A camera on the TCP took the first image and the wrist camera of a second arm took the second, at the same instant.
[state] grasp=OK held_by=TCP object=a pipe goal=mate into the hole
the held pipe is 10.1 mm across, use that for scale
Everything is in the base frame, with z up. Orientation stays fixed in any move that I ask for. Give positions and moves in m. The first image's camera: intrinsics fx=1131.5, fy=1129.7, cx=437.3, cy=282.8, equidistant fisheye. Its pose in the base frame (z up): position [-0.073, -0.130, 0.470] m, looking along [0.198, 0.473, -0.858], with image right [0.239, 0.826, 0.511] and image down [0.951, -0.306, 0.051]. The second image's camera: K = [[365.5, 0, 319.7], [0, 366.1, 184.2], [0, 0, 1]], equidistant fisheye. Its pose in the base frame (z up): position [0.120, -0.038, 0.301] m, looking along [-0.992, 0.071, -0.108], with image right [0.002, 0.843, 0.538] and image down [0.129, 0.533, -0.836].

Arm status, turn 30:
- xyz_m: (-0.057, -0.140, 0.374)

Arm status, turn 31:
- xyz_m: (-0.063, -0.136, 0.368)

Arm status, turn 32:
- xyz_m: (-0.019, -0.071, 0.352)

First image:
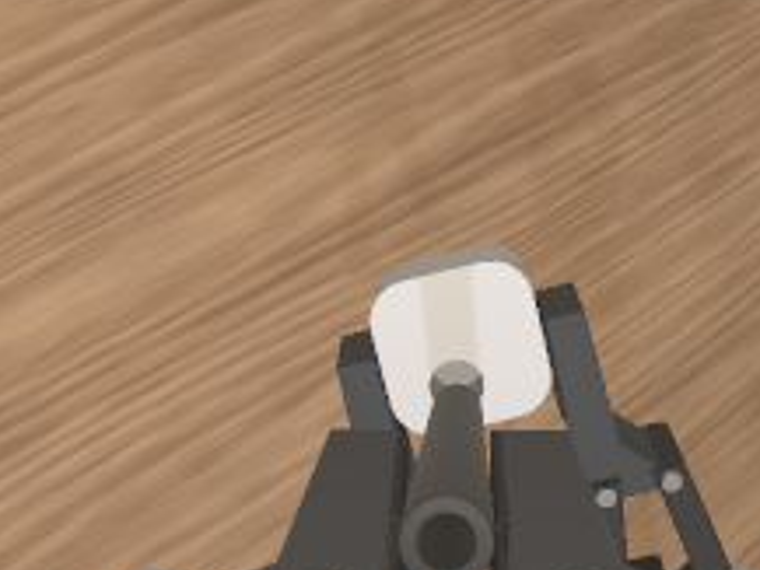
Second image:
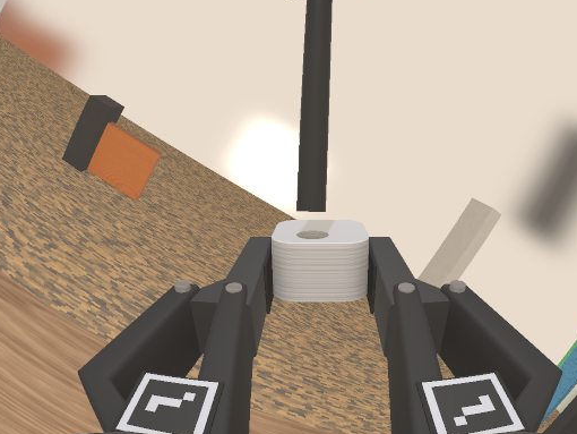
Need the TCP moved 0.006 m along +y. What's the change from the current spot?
(0.000, 0.006, 0.000)
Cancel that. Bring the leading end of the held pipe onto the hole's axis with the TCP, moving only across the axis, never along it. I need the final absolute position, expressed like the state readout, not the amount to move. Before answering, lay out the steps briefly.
Now at (-0.019, -0.071, 0.352)
Move by (-0.002, 0.000, 0.000)
x: -0.019 - 0.002 = -0.021
y: -0.071 + 0.000 = -0.071
z: 0.352 + 0.000 = 0.352
Answer: (-0.021, -0.071, 0.352)
